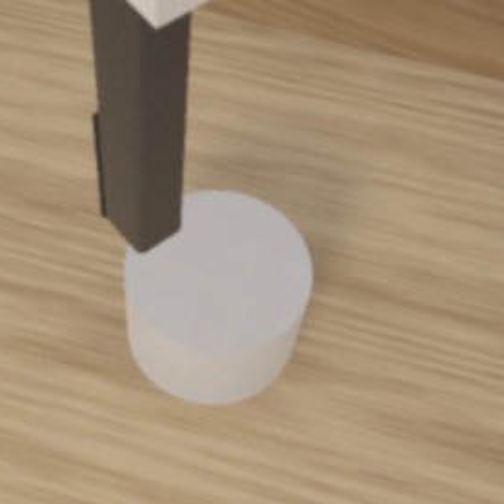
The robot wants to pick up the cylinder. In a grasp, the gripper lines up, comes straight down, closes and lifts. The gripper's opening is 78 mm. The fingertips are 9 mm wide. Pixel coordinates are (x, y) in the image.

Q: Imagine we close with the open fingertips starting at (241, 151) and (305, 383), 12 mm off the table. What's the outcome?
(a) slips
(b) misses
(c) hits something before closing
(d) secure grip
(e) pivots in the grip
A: a
